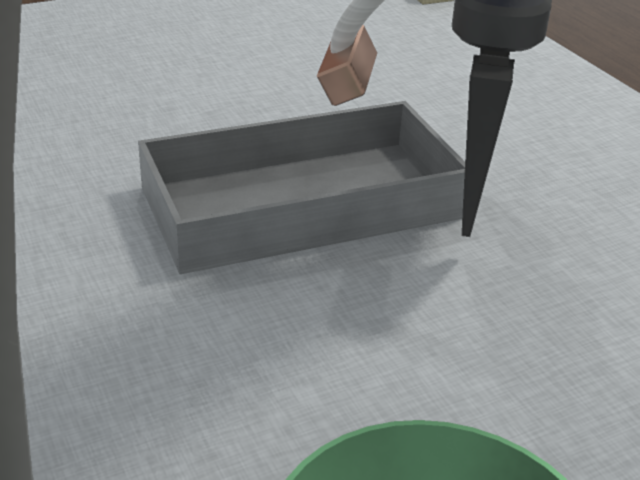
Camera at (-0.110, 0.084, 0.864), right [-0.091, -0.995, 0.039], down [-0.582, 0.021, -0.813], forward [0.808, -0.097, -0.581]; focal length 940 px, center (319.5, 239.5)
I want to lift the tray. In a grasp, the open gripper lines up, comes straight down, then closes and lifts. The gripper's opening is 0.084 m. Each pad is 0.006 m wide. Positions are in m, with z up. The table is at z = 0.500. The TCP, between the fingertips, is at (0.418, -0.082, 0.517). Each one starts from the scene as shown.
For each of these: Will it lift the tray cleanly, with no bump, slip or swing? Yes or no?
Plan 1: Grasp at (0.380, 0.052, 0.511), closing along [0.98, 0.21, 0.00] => Yes
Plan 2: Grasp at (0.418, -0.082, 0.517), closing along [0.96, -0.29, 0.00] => No
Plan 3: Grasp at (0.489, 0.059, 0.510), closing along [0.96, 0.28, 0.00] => Yes
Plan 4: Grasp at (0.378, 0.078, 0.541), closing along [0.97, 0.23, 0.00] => No
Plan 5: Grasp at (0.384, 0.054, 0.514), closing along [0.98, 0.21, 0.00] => Yes
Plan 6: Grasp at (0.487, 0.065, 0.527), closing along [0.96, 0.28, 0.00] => Yes
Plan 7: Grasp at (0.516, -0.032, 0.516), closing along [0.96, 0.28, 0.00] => Yes
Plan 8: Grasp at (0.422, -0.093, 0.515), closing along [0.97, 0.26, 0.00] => No
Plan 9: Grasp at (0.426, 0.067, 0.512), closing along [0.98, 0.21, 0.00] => No
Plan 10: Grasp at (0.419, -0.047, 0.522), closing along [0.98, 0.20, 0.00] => Yes
